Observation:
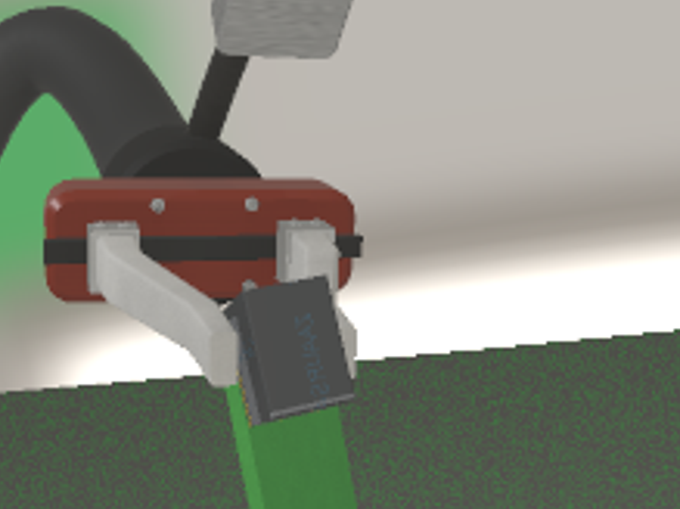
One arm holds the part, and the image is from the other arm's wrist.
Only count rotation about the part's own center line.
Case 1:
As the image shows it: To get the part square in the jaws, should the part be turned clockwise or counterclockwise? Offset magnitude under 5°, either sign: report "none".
clockwise
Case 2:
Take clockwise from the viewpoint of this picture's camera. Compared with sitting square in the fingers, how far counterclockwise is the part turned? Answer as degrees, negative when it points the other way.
9
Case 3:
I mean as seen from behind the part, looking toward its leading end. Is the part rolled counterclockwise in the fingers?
no
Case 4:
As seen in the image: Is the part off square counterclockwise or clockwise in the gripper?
counterclockwise
